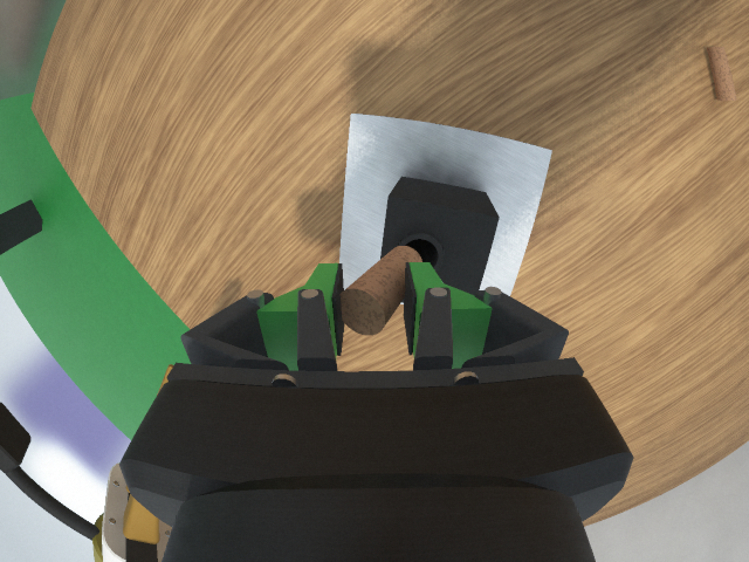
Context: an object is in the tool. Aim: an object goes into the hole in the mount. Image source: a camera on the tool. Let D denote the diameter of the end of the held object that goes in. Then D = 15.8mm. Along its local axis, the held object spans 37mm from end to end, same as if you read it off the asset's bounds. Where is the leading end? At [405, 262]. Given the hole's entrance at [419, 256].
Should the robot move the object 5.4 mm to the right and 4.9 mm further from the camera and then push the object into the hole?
Not yet. Tilt the object's rear end 15 deg to the right and 3 deg nearer to the camera, pivoting on its leading end. Then make that move, and push it straight in.
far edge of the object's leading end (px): [402, 277]
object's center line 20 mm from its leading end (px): [384, 286]
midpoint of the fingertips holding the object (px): [374, 290]
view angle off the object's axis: 33 deg
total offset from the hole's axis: 7.3 mm
